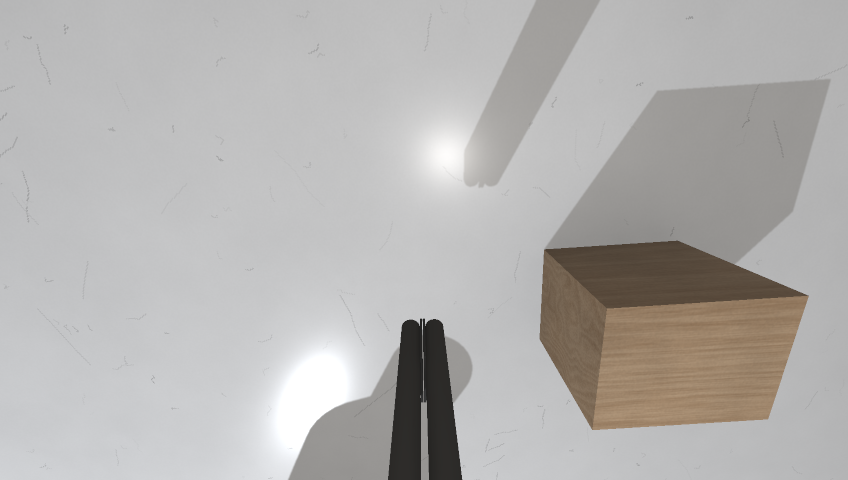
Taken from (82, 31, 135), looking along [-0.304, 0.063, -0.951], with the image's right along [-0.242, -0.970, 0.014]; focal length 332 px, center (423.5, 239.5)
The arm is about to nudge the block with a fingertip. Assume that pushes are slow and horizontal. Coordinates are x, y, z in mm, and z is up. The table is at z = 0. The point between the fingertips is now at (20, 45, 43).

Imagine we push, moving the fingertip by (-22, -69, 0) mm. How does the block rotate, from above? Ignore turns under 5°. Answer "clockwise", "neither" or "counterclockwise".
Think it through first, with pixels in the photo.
The push goes from (422, 338) to (640, 349).
In the photo, it goes mostly right.
The center of mass is at (640, 322). Projected to the push's height, it's at (673, 351).
The push's line passes through the center of mass.
Pushing right, through the center of mass, slides it with almost no turn.
Answer: neither
